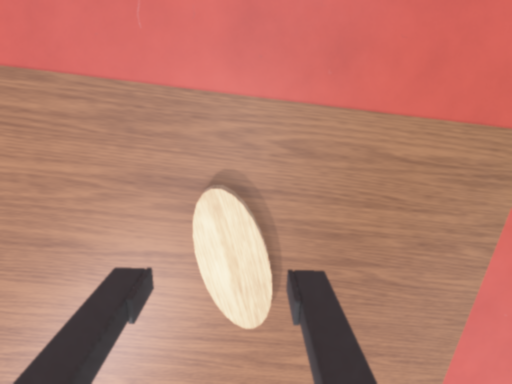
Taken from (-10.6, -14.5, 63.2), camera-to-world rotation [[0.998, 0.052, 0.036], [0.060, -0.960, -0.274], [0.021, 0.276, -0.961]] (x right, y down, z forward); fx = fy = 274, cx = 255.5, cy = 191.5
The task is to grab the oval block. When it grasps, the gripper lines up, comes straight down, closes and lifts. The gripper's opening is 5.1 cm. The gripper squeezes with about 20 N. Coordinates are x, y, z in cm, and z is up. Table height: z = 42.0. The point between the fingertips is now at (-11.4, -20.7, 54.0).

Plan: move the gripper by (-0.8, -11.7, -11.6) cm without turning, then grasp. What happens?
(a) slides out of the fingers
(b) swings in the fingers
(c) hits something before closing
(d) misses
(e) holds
c

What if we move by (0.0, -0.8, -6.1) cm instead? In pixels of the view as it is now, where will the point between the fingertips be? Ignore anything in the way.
(230, 231)

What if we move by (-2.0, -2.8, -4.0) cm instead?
(190, 279)

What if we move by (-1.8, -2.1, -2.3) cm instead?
(186, 287)

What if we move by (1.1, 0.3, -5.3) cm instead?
(250, 220)
